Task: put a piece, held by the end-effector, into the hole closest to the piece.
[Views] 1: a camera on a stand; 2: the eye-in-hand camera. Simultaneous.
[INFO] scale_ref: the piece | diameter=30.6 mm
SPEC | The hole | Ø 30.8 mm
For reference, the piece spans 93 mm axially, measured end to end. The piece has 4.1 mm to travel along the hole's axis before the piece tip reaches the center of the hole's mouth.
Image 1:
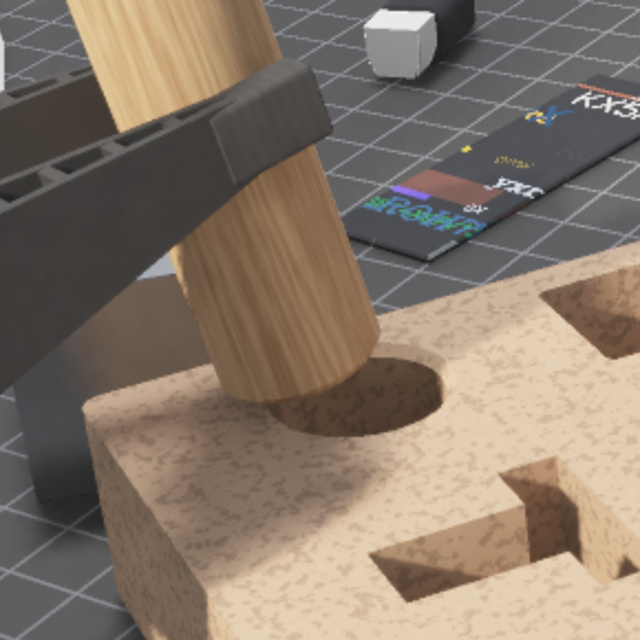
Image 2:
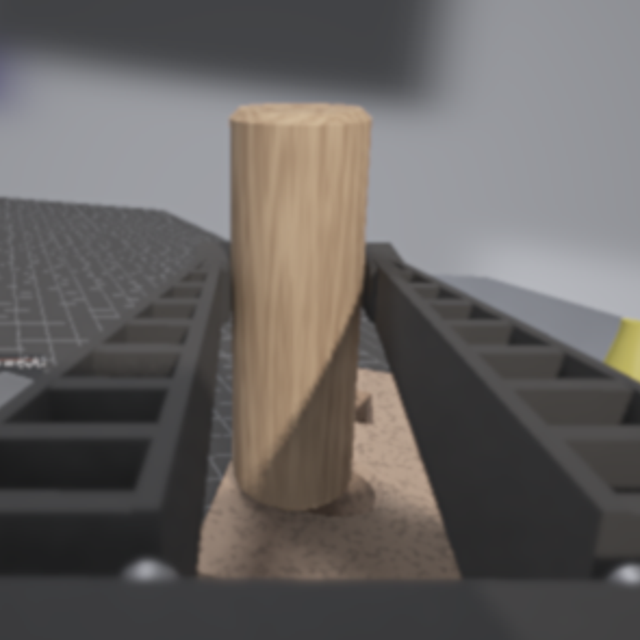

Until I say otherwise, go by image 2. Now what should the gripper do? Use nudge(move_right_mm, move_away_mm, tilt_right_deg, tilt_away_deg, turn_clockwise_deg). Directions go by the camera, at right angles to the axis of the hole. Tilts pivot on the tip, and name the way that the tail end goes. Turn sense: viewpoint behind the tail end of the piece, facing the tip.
nudge(7.3, 7.8, 5, 11, 0)
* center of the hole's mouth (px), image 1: (360, 388)
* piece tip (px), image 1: (303, 364)
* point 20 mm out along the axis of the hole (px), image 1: (348, 289)
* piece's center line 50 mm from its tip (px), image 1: (210, 118)
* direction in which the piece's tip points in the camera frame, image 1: [0.30, 0.81, 0.51]
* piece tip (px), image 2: (291, 473)
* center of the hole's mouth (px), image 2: (319, 479)
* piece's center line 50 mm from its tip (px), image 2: (296, 293)
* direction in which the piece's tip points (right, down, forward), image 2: [0.00, 0.96, 0.28]
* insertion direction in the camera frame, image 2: [-0.12, 0.99, 0.11]
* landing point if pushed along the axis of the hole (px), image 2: (289, 488)
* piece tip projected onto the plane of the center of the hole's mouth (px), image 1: (306, 383)
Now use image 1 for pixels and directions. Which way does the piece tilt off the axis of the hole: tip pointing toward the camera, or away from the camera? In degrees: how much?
toward, 1°
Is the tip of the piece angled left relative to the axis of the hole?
no
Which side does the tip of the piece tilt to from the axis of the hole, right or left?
right
